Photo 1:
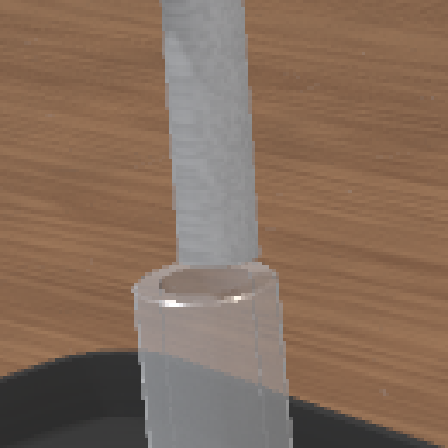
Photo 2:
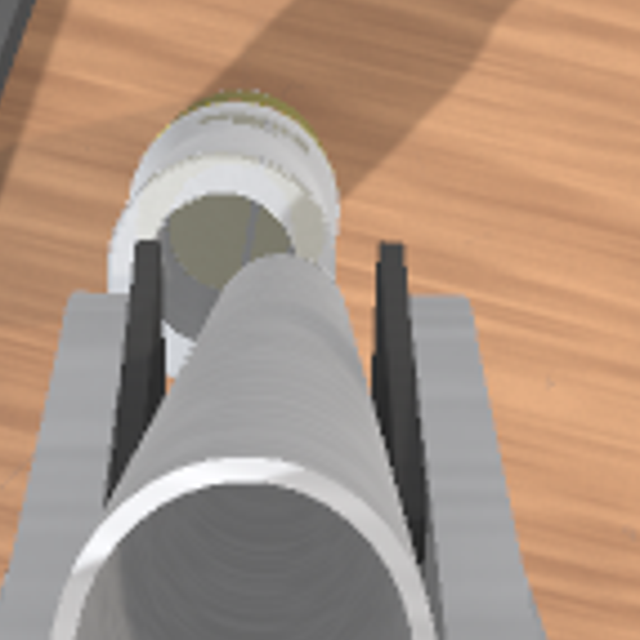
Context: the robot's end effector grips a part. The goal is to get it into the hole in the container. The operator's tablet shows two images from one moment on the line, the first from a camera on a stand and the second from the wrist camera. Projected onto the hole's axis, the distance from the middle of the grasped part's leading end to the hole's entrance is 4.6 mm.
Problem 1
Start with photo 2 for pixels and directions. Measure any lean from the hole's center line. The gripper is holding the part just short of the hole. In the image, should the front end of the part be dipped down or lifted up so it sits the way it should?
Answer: up
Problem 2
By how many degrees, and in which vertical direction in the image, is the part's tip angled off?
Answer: 4° down
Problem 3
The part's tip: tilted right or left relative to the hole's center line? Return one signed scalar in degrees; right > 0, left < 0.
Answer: 1
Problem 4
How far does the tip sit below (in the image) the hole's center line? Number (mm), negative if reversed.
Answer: 3
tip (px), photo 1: (219, 257)
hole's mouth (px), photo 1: (205, 280)
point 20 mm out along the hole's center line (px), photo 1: (191, 134)
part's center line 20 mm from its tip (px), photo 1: (209, 106)
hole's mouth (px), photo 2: (221, 269)
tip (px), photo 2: (281, 322)
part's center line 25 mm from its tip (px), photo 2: (277, 361)
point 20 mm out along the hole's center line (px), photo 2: (213, 309)
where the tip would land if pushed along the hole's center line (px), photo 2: (281, 313)
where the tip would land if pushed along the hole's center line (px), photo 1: (222, 291)
